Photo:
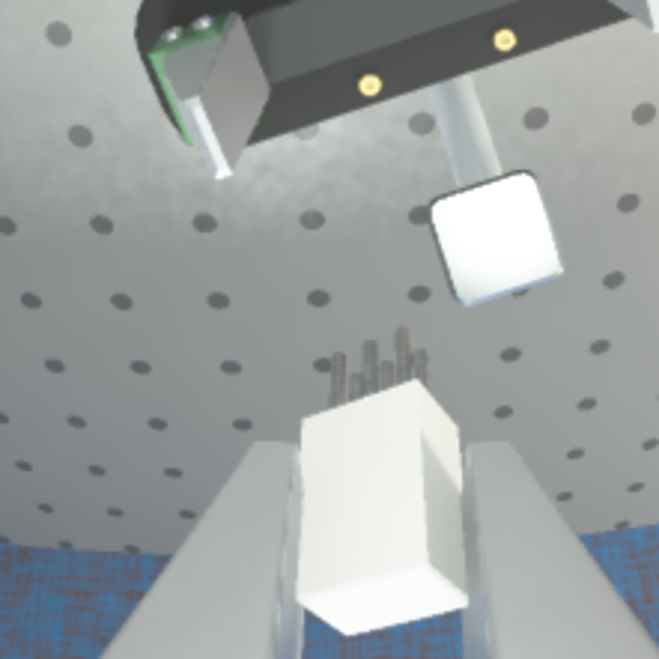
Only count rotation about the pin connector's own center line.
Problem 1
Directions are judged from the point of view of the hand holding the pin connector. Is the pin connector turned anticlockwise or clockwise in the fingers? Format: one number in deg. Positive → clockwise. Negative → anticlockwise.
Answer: -29
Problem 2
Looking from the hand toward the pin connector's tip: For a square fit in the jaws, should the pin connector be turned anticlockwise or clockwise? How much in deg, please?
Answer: Clockwise, 29°
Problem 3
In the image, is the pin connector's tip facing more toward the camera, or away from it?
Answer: Away
